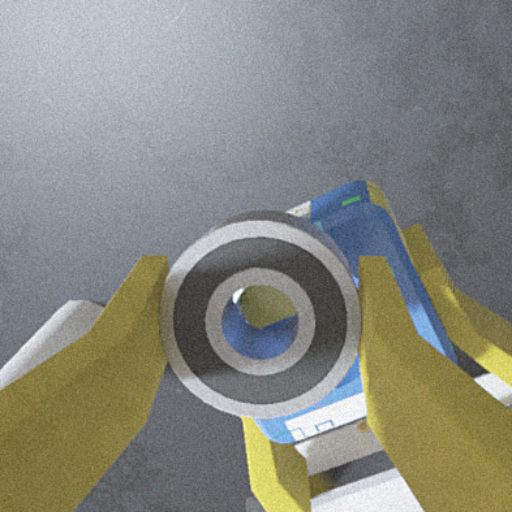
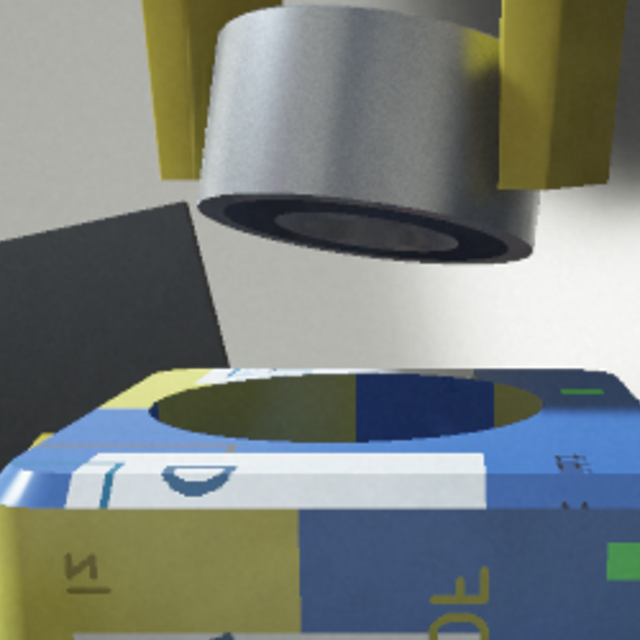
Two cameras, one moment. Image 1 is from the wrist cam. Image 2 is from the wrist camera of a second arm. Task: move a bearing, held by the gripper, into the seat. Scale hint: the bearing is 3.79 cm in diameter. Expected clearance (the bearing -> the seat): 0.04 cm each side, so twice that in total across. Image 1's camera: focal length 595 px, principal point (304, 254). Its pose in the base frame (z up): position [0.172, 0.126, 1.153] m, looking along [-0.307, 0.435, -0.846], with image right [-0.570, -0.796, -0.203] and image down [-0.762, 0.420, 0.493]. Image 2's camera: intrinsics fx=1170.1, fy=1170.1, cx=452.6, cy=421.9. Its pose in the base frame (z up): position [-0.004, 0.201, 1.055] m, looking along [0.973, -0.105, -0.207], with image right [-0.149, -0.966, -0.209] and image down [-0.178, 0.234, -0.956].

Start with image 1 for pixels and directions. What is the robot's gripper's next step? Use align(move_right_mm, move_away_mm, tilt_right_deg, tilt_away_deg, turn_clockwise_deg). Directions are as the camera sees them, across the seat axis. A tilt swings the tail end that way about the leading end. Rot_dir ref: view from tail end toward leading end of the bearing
align(9.8, 17.0, 0, 14, 0)
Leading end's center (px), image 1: (267, 297)
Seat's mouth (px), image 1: (306, 331)
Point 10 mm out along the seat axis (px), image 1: (305, 352)
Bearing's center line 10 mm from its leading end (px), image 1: (263, 309)
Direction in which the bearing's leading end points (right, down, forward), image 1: [0.01, -0.18, 0.98]
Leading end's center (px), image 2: (367, 233)
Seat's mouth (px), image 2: (349, 402)
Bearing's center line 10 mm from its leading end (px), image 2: (377, 145)
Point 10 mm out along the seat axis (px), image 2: (347, 301)
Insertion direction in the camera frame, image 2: [0.00, 0.98, 0.19]
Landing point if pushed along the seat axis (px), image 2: (369, 372)
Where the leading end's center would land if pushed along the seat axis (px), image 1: (272, 266)
